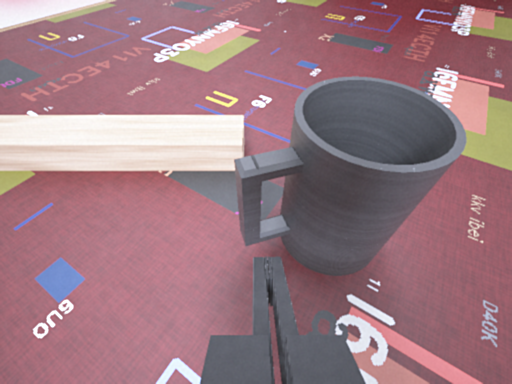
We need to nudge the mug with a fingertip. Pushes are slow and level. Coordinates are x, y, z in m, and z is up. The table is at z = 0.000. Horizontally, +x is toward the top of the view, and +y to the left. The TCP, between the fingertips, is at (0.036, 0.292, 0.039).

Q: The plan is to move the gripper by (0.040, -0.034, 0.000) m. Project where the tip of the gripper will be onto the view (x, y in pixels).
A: (323, 203)

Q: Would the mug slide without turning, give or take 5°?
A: Yes.

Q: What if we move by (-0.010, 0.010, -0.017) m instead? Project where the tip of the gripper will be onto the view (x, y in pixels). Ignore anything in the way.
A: (246, 301)

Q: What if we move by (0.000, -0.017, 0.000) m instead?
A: (302, 268)

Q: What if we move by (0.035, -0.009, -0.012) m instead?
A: (278, 220)
